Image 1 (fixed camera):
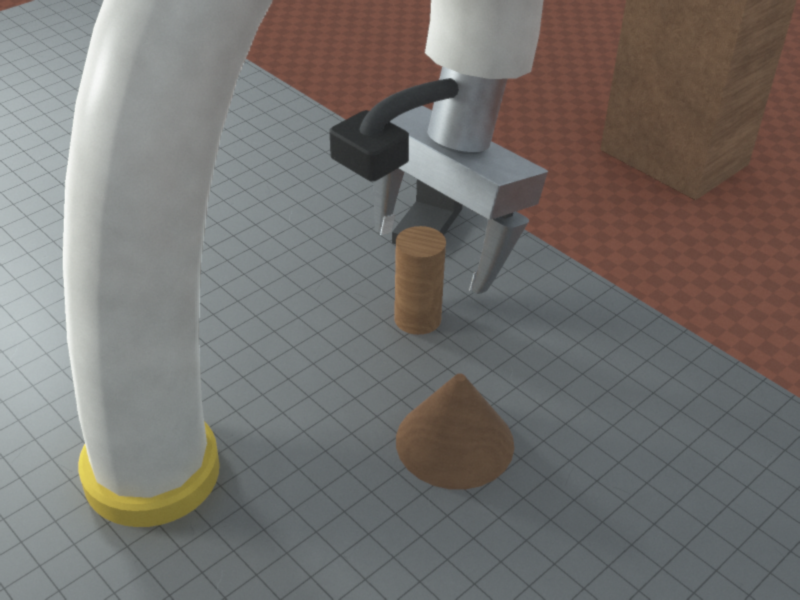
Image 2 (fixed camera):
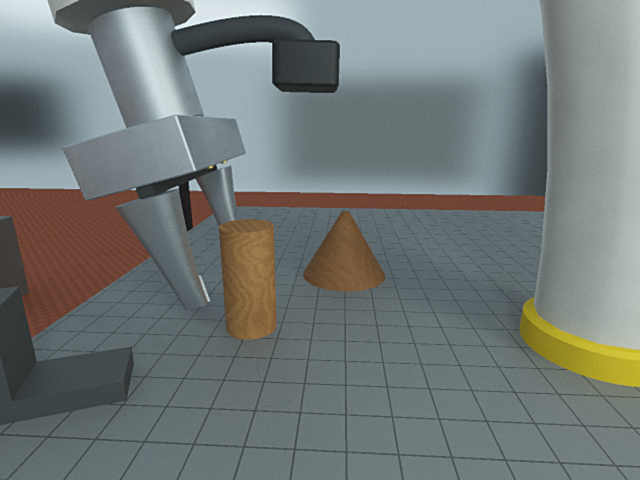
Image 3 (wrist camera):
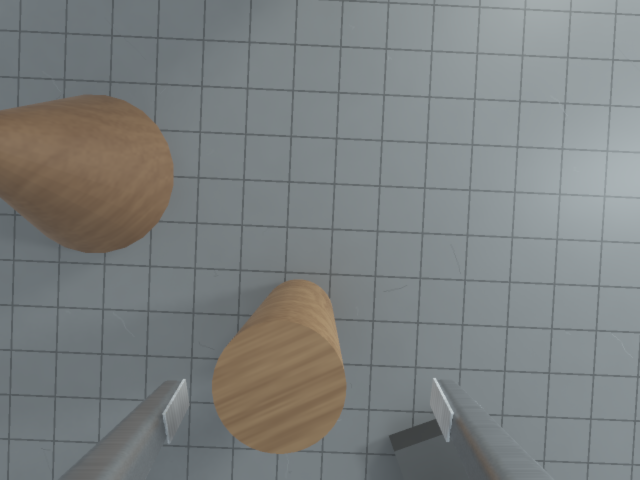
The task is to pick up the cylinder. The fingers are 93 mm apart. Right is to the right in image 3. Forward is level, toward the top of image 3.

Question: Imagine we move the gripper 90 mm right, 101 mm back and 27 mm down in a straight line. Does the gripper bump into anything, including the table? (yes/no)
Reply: no
